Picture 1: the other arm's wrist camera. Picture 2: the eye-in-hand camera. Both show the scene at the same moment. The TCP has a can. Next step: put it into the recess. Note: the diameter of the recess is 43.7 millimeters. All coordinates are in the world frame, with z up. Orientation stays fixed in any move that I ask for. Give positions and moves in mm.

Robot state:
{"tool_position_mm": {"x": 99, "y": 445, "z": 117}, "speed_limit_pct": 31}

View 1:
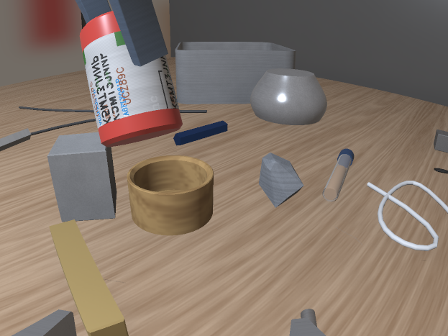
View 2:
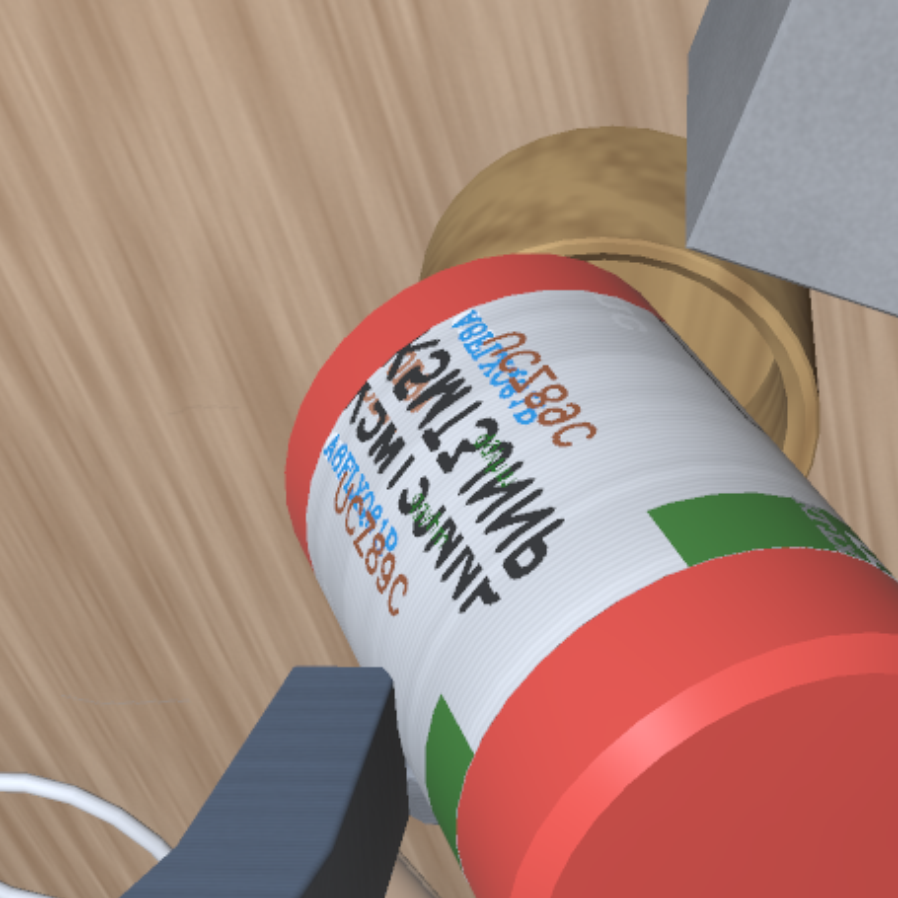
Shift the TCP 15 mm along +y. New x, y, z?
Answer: {"x": 99, "y": 460, "z": 117}
